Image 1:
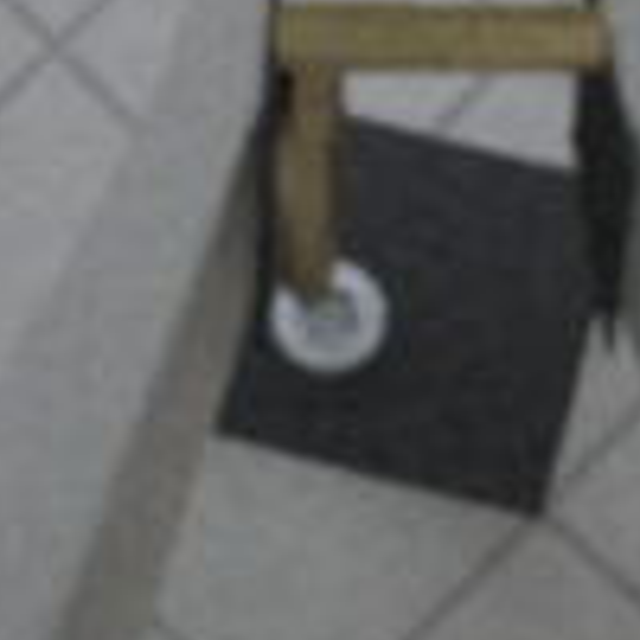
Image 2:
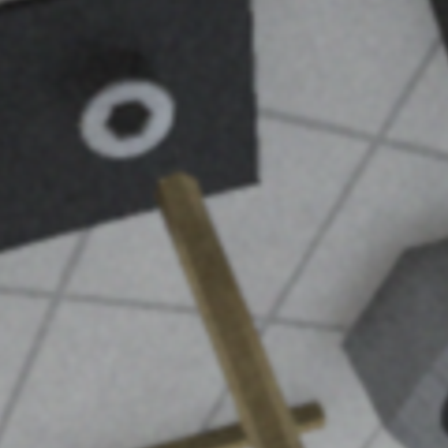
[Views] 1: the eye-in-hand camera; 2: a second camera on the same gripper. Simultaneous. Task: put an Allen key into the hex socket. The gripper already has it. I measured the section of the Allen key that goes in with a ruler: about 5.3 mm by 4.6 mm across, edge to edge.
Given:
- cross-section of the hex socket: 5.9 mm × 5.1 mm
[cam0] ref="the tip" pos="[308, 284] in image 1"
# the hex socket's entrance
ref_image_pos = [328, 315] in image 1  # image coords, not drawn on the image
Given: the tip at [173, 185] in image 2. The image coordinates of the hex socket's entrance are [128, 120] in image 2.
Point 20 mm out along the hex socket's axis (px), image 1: [319, 301]
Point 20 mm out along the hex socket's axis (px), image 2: [174, 219]
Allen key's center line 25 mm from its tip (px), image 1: [310, 198]
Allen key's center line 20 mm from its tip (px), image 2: [228, 322]
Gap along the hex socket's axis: 12 mm
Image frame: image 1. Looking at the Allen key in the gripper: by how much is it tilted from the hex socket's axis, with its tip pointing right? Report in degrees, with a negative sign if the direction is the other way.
-3
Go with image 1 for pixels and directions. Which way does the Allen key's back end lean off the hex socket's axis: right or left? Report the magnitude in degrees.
3° right
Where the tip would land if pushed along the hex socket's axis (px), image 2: [146, 128]
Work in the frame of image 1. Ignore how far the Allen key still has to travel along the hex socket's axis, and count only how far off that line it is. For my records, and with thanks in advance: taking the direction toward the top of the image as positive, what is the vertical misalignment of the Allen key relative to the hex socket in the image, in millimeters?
+2 mm
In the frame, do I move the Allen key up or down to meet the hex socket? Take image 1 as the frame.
down
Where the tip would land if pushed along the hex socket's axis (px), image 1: [314, 293]
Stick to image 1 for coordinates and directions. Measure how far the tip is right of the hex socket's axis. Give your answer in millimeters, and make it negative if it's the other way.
-1
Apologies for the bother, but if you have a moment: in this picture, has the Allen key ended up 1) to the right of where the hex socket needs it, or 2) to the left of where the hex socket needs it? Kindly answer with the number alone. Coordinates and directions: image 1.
2
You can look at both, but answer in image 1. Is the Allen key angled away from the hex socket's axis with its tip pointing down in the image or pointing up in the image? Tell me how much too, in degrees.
13° down
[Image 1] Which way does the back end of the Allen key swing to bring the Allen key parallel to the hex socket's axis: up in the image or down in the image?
Down
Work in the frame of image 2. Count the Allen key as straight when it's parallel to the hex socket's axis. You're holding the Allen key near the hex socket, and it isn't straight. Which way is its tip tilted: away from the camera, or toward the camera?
toward
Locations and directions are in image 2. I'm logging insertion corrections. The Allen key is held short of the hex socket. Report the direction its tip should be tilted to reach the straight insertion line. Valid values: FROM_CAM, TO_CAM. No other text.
FROM_CAM
